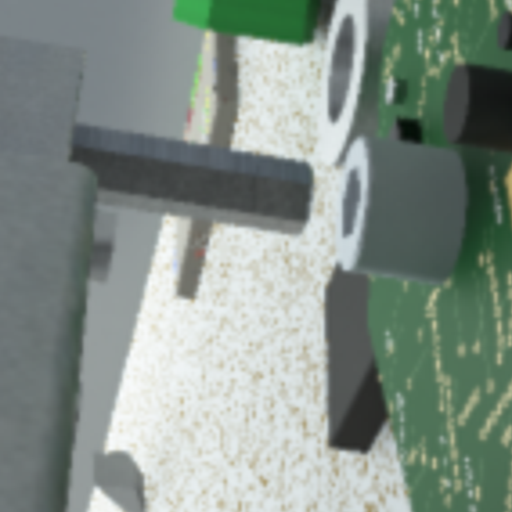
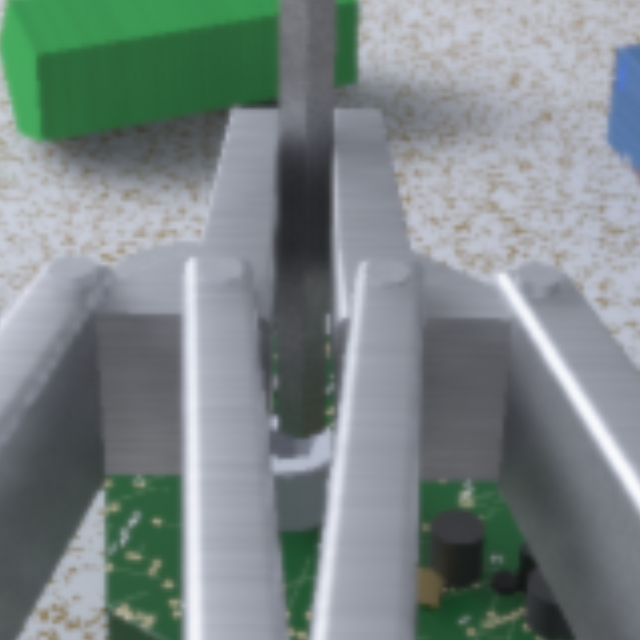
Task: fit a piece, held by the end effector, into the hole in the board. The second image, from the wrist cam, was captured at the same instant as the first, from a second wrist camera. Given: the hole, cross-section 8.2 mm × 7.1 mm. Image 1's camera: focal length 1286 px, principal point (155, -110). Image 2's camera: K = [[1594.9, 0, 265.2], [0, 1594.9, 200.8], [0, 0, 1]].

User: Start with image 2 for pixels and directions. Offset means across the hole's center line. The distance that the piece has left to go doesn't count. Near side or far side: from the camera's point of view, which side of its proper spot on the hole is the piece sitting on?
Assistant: Near side
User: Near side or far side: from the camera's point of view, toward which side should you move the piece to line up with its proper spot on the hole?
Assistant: Far side
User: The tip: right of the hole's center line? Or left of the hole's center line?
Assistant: Right
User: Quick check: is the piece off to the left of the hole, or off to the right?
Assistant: It's off to the right.
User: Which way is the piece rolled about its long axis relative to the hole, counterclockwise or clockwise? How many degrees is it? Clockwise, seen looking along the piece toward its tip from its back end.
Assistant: Counterclockwise, 15 degrees
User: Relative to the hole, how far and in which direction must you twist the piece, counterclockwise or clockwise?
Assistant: Twist it 15° clockwise.
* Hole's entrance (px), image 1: (351, 201)
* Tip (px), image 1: (307, 199)
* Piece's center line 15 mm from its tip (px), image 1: (162, 175)
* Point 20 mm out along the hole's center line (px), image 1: (163, 170)
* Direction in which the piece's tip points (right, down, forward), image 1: [0.98, 0.17, 0.04]
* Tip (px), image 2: (302, 426)
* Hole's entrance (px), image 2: (288, 442)
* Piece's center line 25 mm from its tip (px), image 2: (304, 267)
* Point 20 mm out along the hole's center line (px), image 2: (289, 321)
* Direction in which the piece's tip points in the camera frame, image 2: [0.00, 0.88, 0.47]
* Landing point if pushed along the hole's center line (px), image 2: (301, 457)
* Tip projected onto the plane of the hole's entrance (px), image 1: (358, 207)
